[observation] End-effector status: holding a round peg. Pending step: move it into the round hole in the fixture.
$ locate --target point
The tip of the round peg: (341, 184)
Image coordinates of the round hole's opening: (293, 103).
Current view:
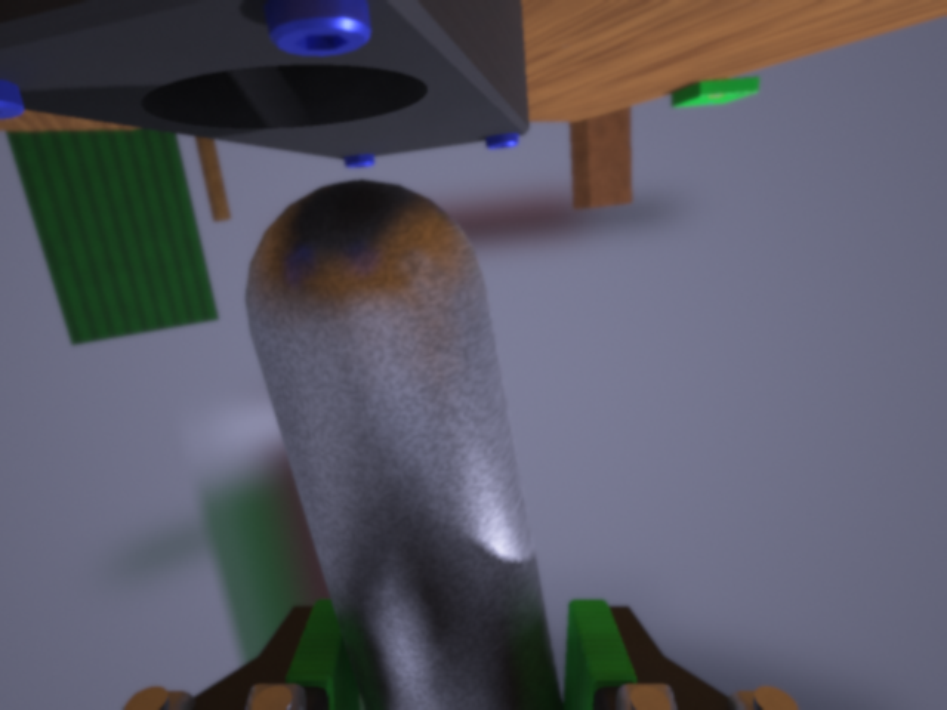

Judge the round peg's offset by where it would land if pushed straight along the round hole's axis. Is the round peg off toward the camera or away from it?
away
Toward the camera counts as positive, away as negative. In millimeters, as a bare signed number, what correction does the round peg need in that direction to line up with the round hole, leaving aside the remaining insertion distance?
2
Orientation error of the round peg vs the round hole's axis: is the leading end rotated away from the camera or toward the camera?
away
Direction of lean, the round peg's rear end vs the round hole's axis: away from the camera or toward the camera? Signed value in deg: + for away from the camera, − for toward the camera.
-2
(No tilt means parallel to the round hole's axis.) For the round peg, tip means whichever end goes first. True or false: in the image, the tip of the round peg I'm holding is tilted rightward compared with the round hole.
False
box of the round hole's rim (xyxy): [142, 64, 427, 128]
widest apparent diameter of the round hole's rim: 285 px
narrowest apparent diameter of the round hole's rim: 63 px
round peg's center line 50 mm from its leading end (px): (426, 535)
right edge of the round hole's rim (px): (426, 94)
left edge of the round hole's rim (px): (148, 112)
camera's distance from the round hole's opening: 7.1 cm
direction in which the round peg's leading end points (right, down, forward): [-0.19, -0.95, -0.26]
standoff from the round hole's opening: 0.009 m
